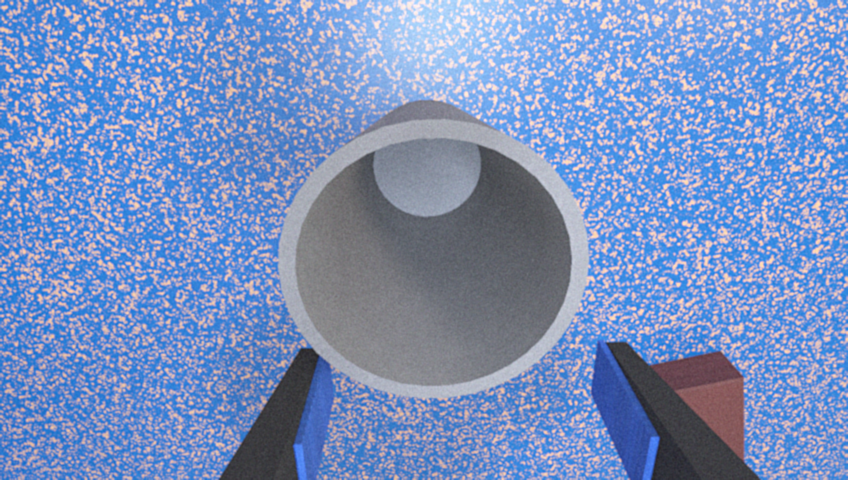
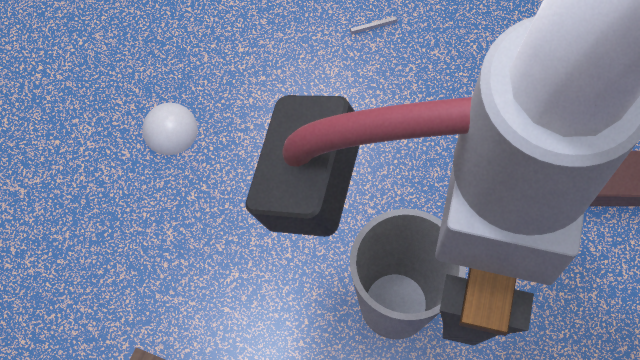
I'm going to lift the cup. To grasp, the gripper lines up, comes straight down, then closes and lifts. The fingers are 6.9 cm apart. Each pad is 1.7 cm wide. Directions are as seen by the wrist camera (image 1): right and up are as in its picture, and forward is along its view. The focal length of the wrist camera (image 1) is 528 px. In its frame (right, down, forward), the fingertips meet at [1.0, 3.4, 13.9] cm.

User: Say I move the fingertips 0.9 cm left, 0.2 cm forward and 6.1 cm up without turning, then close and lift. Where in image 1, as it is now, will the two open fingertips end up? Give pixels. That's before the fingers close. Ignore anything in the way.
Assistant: [300, 139] and [559, 134]

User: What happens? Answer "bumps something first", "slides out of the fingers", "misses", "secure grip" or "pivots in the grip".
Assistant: secure grip
